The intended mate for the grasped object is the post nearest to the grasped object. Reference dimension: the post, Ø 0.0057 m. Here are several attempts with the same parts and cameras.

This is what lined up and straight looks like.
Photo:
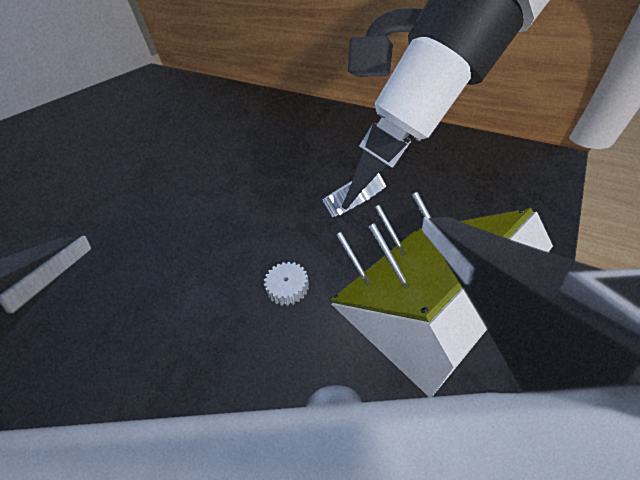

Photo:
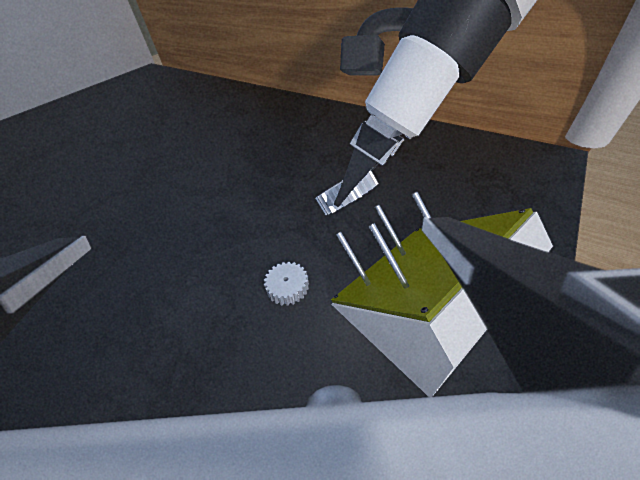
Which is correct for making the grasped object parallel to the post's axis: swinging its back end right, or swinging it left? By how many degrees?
right, 0.7°
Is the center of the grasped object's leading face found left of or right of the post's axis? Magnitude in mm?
left, 4.4 mm
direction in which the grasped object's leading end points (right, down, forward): [0.52, 0.84, 0.15]
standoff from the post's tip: 28.4 mm

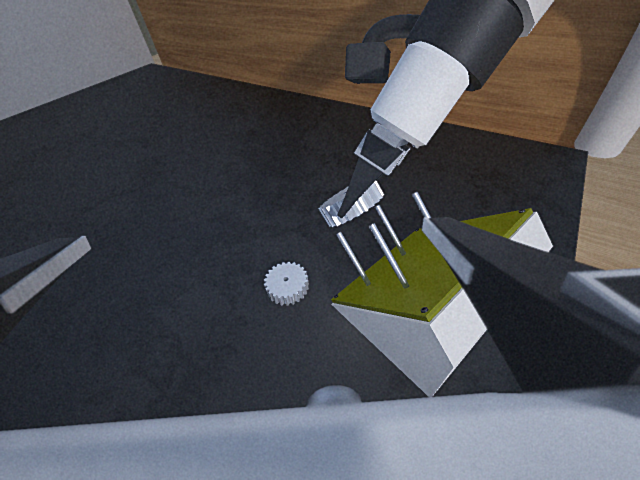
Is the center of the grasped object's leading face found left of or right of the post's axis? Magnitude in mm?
left, 5.5 mm
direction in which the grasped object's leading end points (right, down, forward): [0.52, 0.82, 0.22]
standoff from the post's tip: 19.5 mm

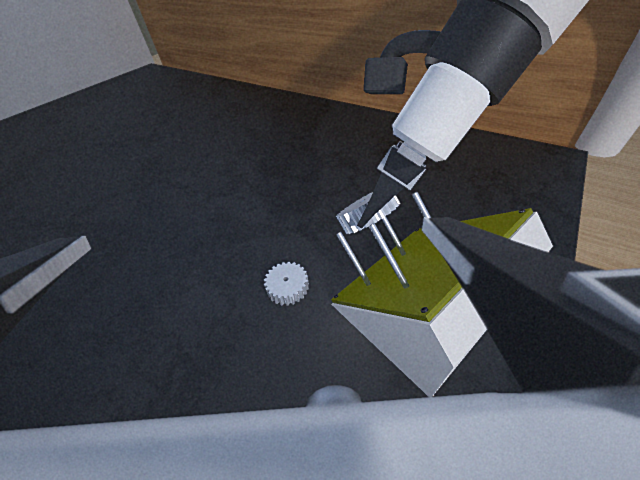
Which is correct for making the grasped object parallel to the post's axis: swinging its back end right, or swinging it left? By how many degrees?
right, 0.3°
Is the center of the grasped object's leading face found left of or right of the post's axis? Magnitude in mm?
right, 3.2 mm
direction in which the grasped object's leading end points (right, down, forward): [0.52, 0.84, 0.16]
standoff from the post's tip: 5.3 mm

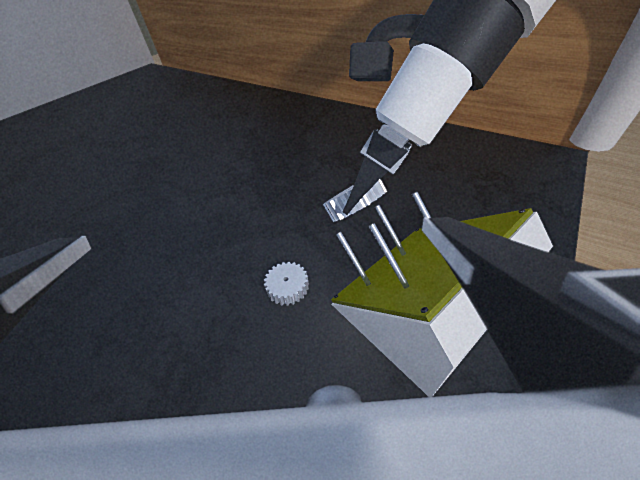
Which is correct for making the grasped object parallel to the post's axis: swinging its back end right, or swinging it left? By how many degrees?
0.0°
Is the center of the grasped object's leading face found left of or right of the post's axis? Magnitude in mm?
left, 1.4 mm
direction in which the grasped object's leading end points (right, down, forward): [0.51, 0.85, 0.14]
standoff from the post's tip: 20.0 mm

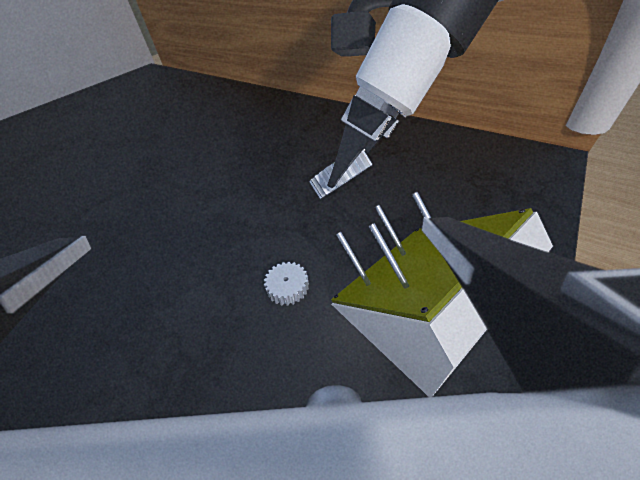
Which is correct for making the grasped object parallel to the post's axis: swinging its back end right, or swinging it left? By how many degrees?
right, 2.6°
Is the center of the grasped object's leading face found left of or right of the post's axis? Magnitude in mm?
left, 1.1 mm
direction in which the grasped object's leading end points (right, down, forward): [0.54, 0.83, 0.10]
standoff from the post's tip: 43.6 mm
